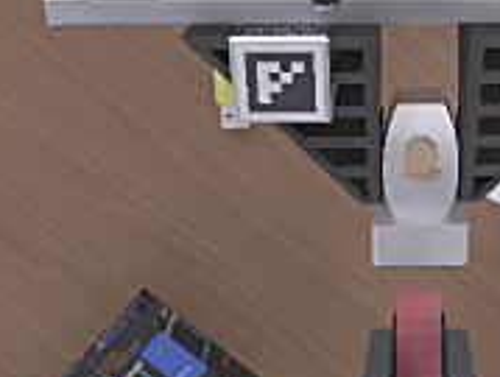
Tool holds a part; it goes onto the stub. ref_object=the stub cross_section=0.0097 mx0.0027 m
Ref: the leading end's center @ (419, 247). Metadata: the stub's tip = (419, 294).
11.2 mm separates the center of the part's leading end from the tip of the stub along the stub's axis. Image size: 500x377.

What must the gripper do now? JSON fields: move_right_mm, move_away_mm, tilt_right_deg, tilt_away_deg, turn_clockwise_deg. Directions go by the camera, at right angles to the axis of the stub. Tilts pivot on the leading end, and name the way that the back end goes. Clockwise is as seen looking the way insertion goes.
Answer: {"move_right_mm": 0.0, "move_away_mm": 0.0, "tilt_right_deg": 0, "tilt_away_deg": 0, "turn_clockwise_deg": 0}
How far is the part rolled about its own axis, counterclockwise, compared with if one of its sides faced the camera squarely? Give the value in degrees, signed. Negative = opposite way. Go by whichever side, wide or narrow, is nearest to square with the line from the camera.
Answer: 2
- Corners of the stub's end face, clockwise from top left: (396, 290), (441, 289), (442, 298), (396, 299)
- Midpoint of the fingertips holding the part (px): (419, 192)
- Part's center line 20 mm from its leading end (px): (419, 160)
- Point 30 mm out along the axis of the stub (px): (419, 165)
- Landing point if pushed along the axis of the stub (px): (419, 294)
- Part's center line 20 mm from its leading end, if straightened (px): (419, 160)
